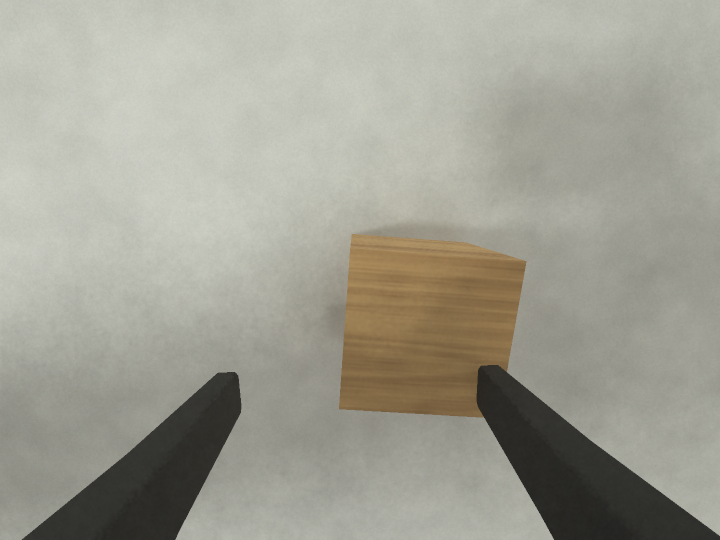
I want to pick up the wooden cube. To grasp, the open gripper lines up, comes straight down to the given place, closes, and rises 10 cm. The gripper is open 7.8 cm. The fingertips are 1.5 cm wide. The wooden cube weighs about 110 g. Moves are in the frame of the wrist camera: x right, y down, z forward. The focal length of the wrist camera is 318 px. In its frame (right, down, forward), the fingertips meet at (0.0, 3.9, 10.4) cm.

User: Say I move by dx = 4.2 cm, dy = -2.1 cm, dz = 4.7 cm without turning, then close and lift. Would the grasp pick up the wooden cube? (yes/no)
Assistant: no

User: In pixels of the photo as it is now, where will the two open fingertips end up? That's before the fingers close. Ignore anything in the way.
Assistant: (366, 309) and (529, 305)

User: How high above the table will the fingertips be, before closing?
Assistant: 1.2 cm

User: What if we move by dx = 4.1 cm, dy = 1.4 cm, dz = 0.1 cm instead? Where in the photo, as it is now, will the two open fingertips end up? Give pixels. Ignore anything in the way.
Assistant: (366, 433) and (600, 427)

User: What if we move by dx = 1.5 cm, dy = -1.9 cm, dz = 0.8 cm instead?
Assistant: (290, 327) and (511, 322)
